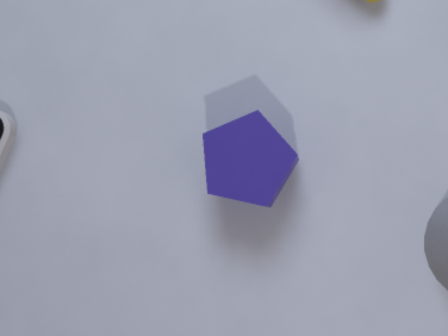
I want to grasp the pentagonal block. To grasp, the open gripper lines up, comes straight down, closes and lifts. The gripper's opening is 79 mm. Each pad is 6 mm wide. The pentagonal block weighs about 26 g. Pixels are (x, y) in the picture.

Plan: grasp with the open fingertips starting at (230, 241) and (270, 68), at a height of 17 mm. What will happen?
It's held firmly, and lifts cleanly.
